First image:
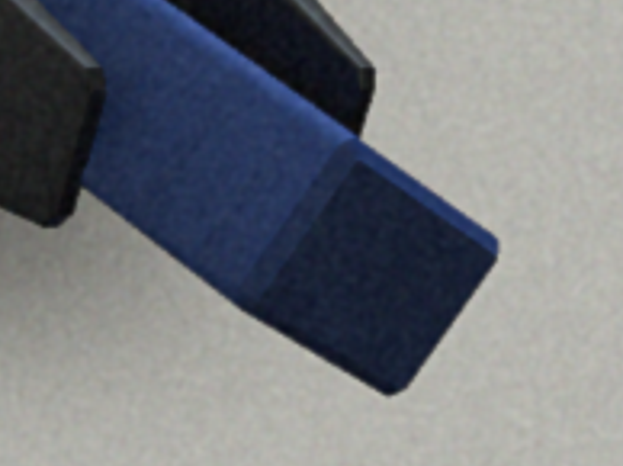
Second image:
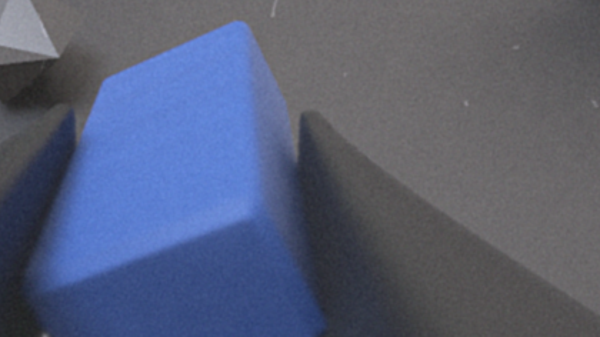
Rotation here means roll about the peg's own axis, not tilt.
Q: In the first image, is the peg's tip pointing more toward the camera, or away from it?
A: toward
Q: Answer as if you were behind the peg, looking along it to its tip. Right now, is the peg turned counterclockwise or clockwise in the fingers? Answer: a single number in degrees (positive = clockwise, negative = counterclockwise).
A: -26
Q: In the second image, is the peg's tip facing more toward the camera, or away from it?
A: away
